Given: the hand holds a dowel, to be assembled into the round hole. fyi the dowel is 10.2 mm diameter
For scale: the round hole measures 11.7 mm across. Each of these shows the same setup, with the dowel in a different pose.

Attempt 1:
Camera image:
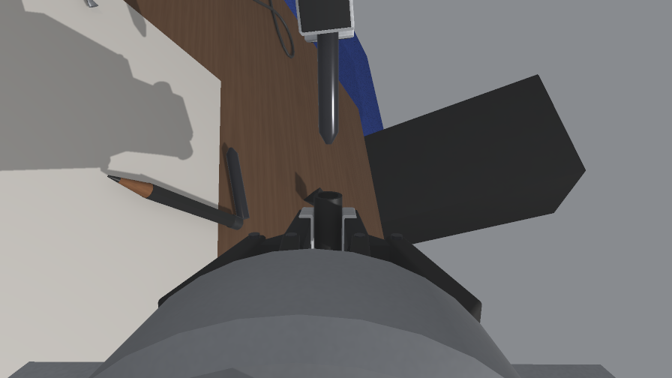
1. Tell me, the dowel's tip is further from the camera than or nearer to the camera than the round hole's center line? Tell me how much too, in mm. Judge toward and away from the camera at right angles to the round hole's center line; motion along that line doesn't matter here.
0 mm
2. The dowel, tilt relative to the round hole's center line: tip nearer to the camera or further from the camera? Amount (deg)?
0°
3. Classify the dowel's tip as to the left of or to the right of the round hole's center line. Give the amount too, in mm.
0 mm
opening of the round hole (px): (328, 195)
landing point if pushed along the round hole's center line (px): (328, 195)
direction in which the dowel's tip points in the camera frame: [0.00, 0.96, 0.28]

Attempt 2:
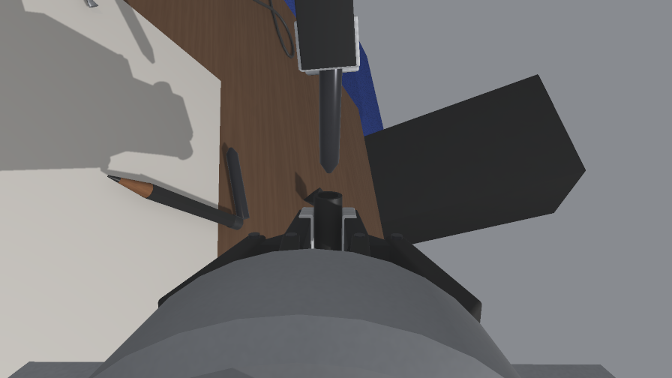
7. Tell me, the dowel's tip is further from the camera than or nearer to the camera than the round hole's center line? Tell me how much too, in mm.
0 mm
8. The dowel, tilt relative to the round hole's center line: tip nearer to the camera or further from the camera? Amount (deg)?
18° further
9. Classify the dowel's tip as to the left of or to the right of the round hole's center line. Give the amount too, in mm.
0 mm
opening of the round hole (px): (328, 195)
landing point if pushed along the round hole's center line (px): (329, 195)
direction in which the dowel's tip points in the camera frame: [-0.03, 0.83, 0.56]

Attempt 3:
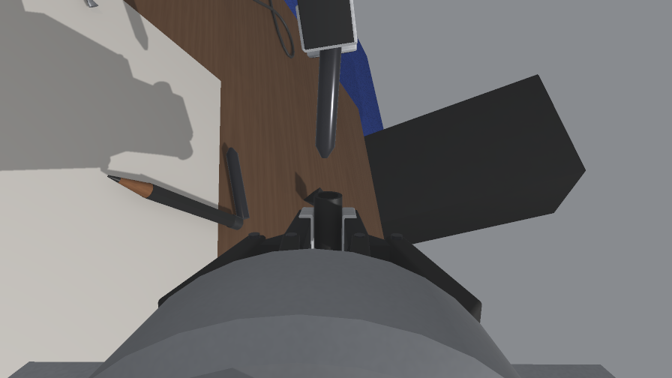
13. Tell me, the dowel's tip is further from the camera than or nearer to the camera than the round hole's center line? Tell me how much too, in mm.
1 mm nearer
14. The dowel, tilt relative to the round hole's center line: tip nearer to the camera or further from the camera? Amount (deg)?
1° further
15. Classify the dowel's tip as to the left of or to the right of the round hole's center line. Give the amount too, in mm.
2 mm left
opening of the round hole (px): (328, 195)
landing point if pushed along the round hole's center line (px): (324, 195)
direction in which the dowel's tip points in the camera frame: [-0.07, 0.95, 0.29]

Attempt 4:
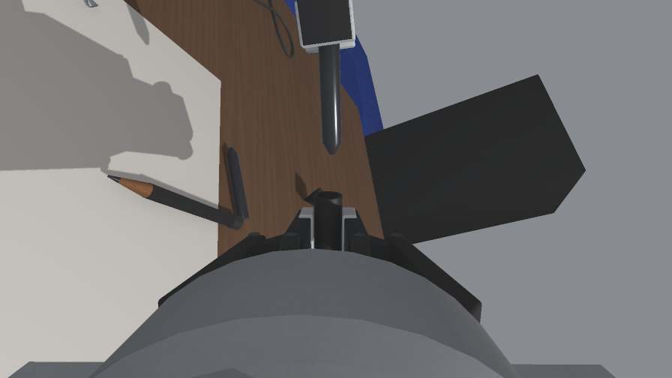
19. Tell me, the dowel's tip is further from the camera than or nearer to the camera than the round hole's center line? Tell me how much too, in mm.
1 mm nearer
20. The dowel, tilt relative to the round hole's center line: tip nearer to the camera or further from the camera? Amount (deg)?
0°
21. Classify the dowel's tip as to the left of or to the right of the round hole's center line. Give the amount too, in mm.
2 mm right
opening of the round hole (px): (328, 195)
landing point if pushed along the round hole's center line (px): (332, 195)
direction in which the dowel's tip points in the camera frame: [0.03, 0.96, 0.28]

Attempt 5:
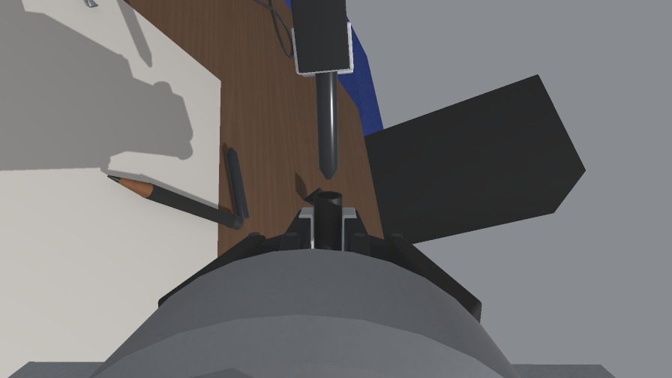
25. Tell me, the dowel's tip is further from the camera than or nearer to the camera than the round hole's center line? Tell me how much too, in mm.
4 mm nearer
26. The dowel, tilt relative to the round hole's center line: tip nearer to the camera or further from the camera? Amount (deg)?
5° further
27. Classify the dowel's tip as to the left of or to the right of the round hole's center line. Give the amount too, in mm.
0 mm
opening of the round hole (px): (328, 195)
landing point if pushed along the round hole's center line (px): (328, 197)
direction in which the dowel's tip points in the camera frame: [0.01, 0.93, 0.36]

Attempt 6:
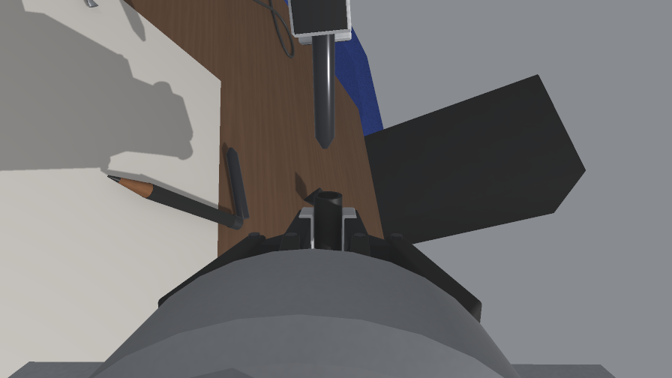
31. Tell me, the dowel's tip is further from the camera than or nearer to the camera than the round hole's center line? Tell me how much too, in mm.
0 mm
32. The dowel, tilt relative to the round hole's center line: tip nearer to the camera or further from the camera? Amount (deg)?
10° further
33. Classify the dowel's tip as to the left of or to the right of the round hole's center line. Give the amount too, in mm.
2 mm left
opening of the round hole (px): (328, 195)
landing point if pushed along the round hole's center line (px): (325, 195)
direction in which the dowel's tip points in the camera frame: [0.00, 0.89, 0.45]

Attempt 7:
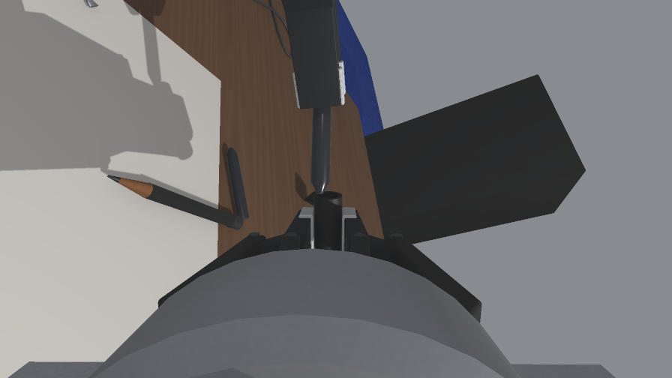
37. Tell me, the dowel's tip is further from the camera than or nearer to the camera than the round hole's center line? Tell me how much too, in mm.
3 mm nearer
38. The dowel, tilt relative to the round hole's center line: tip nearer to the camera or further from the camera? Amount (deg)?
23° nearer
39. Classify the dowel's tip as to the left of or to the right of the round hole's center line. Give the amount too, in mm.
4 mm left
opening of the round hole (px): (328, 195)
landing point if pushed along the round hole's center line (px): (319, 196)
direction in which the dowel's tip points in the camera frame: [-0.02, 0.99, -0.12]

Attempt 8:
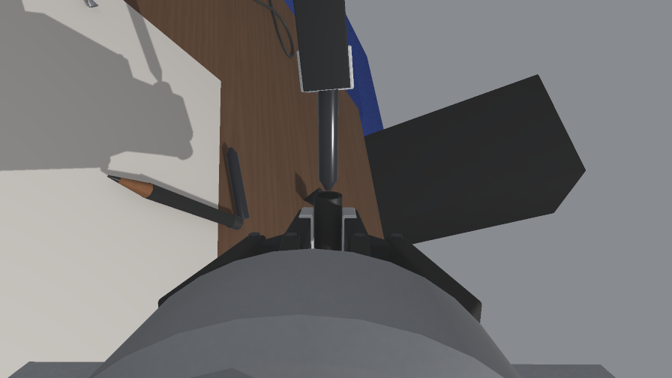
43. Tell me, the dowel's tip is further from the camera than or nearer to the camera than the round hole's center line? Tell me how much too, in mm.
0 mm
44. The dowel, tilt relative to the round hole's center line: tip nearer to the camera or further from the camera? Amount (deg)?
0°
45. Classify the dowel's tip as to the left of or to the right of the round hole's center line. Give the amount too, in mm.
0 mm
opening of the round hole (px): (328, 195)
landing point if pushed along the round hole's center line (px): (328, 195)
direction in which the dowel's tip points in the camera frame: [-0.01, 0.96, 0.28]
